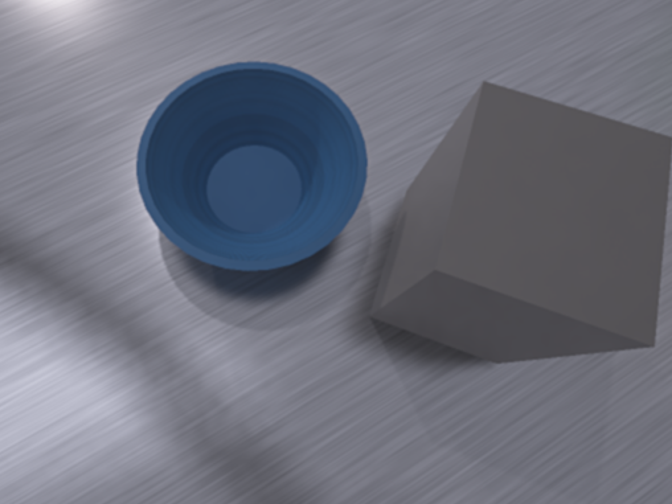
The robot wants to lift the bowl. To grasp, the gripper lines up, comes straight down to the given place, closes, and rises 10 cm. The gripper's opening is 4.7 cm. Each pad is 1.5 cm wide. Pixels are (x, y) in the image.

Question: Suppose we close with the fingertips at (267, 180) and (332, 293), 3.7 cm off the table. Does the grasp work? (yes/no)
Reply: no
